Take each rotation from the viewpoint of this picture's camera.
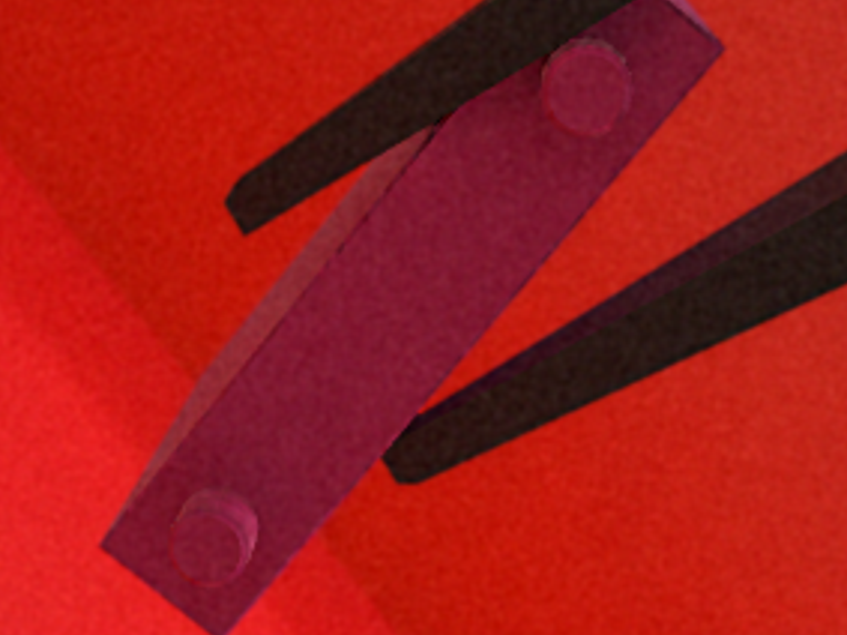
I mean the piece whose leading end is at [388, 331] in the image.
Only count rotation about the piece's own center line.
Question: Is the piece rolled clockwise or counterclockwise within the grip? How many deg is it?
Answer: 19.5° counterclockwise
